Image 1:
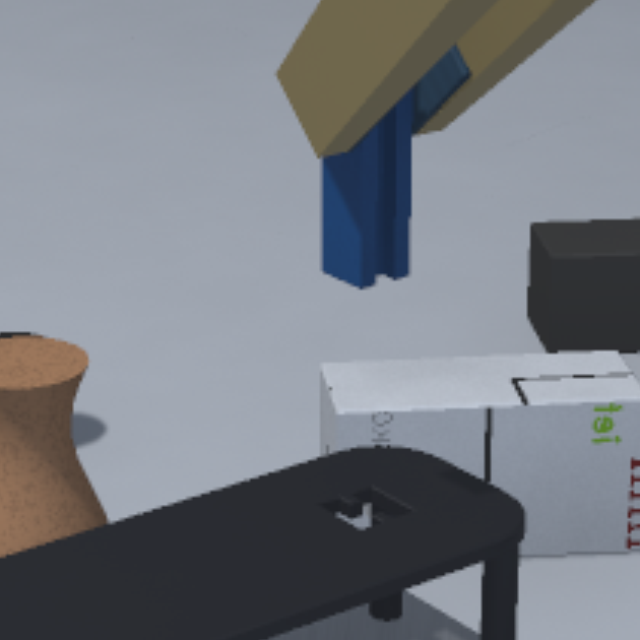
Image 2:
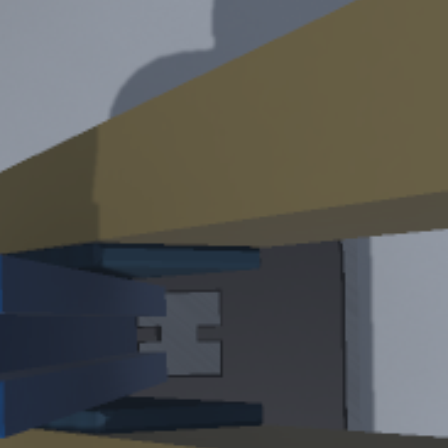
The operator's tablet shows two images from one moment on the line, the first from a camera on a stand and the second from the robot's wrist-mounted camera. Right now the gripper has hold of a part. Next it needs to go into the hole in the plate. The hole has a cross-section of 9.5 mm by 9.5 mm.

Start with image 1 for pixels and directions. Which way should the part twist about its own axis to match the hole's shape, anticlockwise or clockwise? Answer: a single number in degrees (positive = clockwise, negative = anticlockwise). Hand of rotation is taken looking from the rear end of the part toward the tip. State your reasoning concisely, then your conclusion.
Across its tip, its midline runs from (341, 282) to (389, 268)
Matched to the hole, that would run from (341, 282) to (389, 268)
So it's rolled about 0°
Answer: 0
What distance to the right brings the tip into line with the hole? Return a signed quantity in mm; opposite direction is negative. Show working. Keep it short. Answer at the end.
Tip at (365, 275), hole at (366, 506)
Gap along the axis ≈ 34.2 mm
Pushed straight in, it lands at (362, 504)
Its miss has a component of 3.6 px to the left
Scale that way ≈ 7.19 px/mm
Offset = 3.6 / 7.19 = 0.5 mm
Answer: 0.5
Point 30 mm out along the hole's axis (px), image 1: (368, 306)
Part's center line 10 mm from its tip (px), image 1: (366, 204)
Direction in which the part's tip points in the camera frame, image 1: [0.03, 0.93, 0.36]
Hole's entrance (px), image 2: (177, 333)
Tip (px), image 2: (119, 334)
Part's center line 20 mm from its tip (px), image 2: (74, 337)
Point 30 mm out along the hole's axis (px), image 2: (136, 334)
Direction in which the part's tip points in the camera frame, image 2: [0.32, -0.01, 0.95]
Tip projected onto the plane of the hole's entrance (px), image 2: (170, 333)
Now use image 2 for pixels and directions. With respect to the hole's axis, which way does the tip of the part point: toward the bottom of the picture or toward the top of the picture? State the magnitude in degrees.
0 degrees
